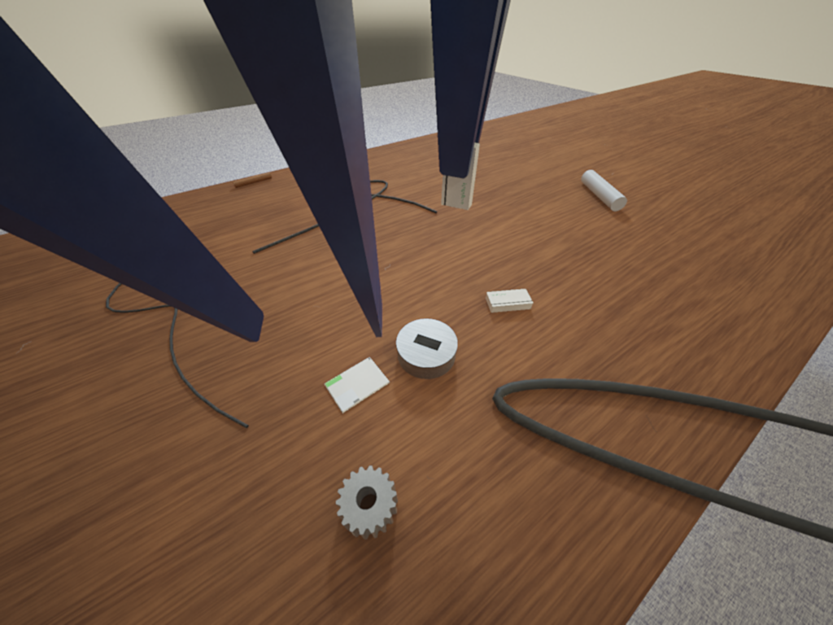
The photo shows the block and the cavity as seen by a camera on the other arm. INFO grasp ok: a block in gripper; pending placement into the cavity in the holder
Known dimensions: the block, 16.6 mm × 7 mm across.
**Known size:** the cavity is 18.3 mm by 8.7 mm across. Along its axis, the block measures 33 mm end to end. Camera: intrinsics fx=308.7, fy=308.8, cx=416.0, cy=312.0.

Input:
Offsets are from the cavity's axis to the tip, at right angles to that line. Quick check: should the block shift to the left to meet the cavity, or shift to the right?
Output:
It should shift to the left.
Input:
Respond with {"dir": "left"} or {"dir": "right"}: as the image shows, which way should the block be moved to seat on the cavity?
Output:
{"dir": "left"}
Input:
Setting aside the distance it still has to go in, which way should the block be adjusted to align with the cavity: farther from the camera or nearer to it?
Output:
Nearer
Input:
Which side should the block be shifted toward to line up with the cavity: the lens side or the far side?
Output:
the lens side
